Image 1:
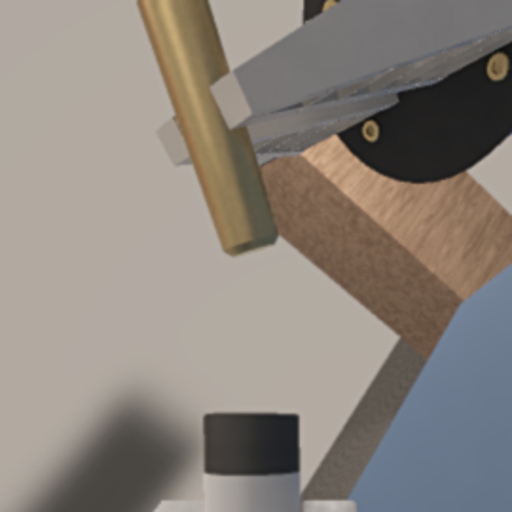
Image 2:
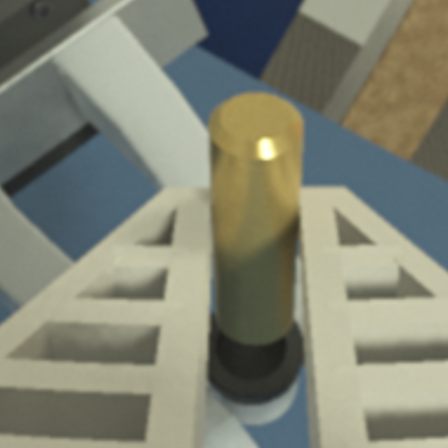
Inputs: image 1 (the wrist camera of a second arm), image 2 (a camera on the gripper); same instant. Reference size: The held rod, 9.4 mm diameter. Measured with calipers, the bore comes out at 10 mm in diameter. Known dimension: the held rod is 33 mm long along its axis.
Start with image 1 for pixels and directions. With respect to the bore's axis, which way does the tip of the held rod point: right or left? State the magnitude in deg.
19° right
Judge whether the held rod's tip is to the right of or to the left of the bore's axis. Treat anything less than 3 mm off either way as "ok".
ok
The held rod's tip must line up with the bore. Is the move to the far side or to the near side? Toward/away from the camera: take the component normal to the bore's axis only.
near side
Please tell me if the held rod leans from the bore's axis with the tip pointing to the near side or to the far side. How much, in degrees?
16° to the far side
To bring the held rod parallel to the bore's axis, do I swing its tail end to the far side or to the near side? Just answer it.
far side
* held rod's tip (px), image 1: [254, 251]
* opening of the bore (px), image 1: [252, 413]
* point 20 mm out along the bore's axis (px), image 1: [251, 285]
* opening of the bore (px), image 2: [251, 346]
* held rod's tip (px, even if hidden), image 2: [255, 318]
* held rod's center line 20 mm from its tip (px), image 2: [255, 208]
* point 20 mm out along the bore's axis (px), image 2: [249, 318]
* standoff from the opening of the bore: 25.7 mm
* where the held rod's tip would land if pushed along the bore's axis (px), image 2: [255, 354]
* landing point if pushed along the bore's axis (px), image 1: [255, 414]
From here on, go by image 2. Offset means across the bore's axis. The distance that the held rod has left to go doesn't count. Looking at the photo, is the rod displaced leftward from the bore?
No
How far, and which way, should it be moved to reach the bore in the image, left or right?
0.7 mm left
